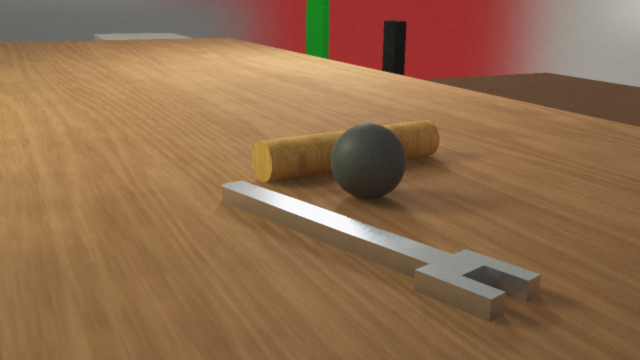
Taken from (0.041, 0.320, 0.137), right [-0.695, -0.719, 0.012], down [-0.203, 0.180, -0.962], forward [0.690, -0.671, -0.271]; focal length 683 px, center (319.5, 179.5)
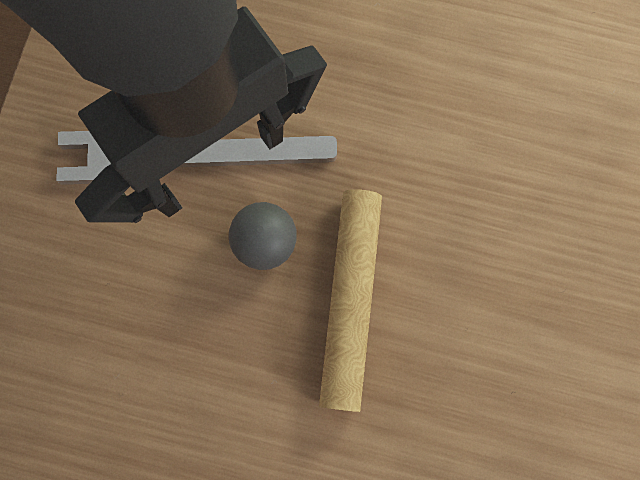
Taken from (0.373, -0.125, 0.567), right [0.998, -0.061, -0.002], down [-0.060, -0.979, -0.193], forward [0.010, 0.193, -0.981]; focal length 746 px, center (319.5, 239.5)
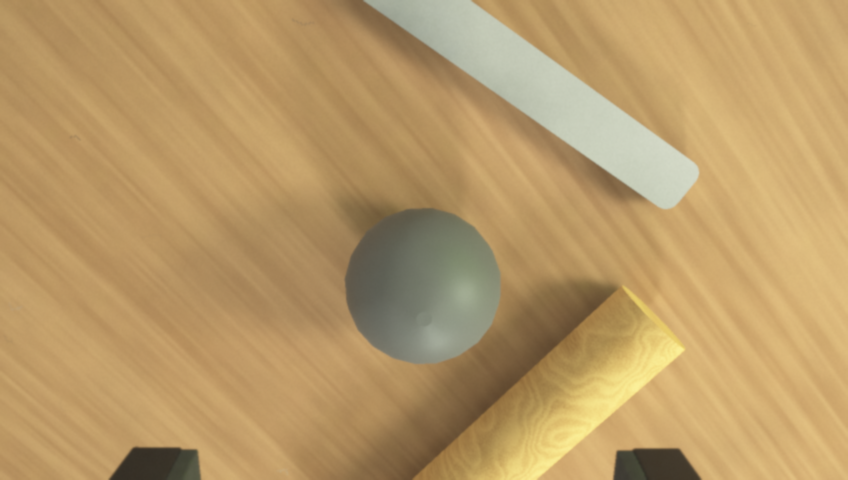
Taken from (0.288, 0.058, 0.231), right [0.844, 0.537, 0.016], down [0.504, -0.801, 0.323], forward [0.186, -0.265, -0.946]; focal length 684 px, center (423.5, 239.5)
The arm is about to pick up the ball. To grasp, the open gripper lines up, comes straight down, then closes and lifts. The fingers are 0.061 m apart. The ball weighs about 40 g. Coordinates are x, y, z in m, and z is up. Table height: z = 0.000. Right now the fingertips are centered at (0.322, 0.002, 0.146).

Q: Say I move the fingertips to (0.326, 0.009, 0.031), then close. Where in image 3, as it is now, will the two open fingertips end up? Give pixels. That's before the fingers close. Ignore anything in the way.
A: (331, 219) and (530, 221)

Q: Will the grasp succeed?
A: No.

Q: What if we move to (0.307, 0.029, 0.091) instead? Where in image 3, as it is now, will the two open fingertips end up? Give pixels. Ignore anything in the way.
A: (272, 179) and (564, 182)

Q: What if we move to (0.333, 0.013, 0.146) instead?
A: (301, 454) and (714, 455)
